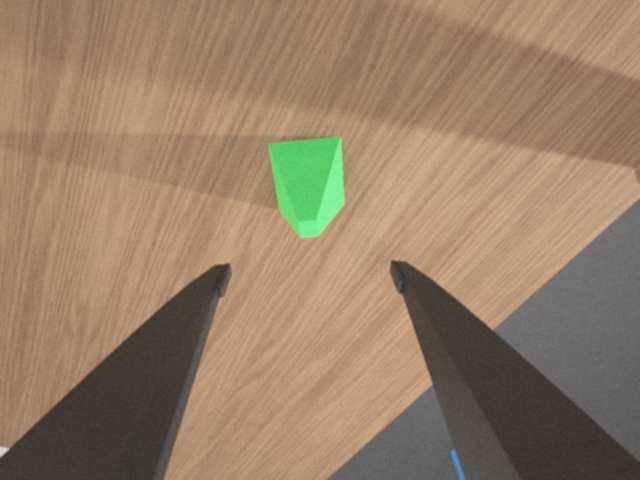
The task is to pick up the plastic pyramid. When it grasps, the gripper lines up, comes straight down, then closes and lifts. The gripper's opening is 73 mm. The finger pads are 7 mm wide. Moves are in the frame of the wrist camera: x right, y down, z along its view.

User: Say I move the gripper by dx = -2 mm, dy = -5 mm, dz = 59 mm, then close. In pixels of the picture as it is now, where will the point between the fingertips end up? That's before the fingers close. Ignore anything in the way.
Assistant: [311, 252]

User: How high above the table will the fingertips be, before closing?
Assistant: 76 mm

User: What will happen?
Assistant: The fingers miss it, and close on air.

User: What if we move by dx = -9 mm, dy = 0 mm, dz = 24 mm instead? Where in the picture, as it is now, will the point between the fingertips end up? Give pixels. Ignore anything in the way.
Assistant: [295, 262]

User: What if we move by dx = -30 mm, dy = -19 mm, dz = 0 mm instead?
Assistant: [245, 225]

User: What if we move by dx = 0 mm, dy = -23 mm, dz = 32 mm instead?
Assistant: [312, 222]

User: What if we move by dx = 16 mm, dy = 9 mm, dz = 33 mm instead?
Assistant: [340, 278]

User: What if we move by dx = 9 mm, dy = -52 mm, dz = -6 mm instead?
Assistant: [332, 151]

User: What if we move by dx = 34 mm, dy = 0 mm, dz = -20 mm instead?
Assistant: [396, 271]

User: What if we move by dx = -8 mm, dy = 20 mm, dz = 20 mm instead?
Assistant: [296, 301]

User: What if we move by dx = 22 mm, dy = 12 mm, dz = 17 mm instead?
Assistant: [354, 287]
